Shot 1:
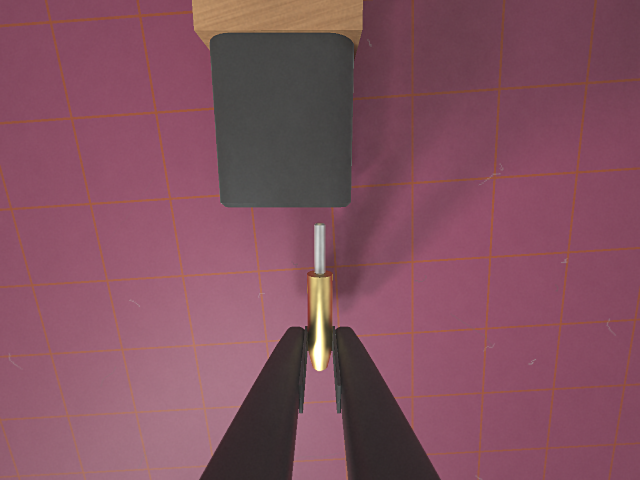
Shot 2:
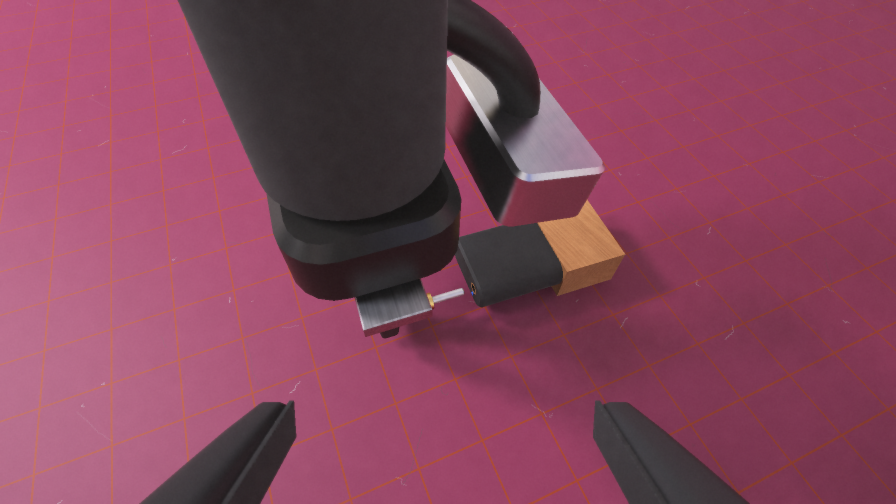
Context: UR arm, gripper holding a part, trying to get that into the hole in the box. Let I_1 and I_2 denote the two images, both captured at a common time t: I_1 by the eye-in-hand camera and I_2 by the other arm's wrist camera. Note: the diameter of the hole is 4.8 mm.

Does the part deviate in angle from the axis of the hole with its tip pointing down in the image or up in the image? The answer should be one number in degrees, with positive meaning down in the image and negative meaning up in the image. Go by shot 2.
0
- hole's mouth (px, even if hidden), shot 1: (320, 206)
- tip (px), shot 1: (319, 223)
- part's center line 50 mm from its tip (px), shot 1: (320, 355)
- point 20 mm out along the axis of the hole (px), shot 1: (320, 263)
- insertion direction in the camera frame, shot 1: [0.00, -0.98, -0.18]
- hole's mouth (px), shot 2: (473, 288)
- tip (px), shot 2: (463, 291)
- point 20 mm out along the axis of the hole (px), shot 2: (438, 298)
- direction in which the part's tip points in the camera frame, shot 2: [0.94, -0.26, 0.20]
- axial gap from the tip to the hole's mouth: 6 mm
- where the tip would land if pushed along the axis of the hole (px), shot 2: (473, 288)
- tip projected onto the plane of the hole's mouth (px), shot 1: (319, 206)

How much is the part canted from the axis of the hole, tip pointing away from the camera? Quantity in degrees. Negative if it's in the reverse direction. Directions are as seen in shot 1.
0

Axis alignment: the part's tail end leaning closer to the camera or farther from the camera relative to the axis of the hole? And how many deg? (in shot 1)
0 deg
